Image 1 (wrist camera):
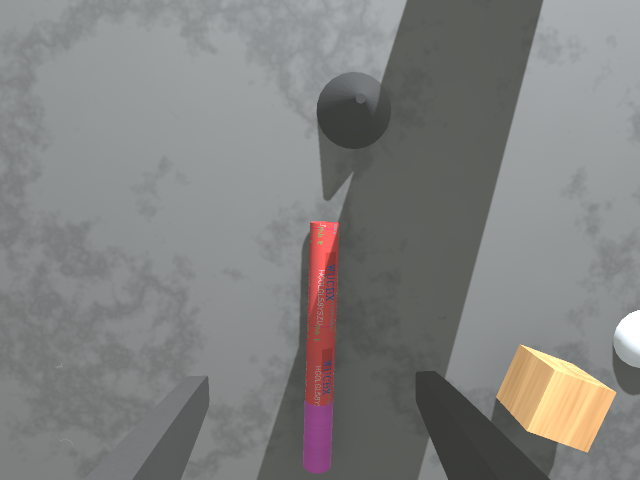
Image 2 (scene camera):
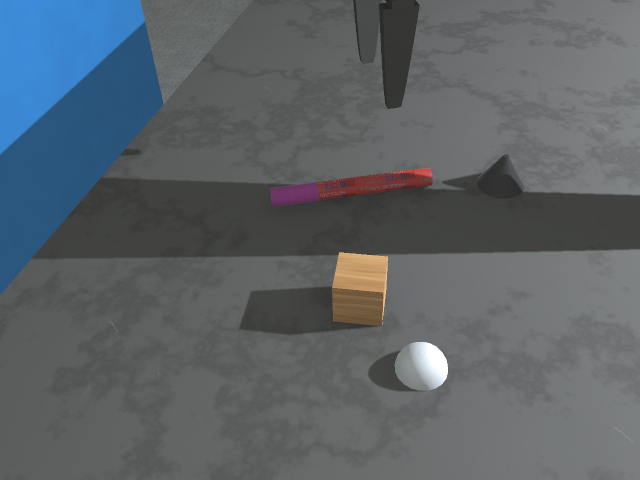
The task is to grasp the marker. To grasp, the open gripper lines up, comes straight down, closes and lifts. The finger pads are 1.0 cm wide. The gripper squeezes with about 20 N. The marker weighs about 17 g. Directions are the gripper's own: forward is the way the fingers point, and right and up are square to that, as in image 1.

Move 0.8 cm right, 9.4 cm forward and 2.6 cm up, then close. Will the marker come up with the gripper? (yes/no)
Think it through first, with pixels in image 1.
Open fingertips: (263, 260) and (386, 258)
Their height above the table: 0.8 cm
Way in: clear.
The fingers overlap it by 0.8 cm from their tips.
Width at the pads: 1.5 cm
Once gripped, the pads press on it head-on.
Weight: about 17 g
Center of mass: (320, 348), 5.0 cm horizontally from the middle of where it's gripped
The pads can hold that.
Answer: yes

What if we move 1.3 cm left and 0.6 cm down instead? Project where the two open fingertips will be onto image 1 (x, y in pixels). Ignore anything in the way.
(169, 408) and (375, 404)

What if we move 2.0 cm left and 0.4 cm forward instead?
(151, 384) and (352, 380)
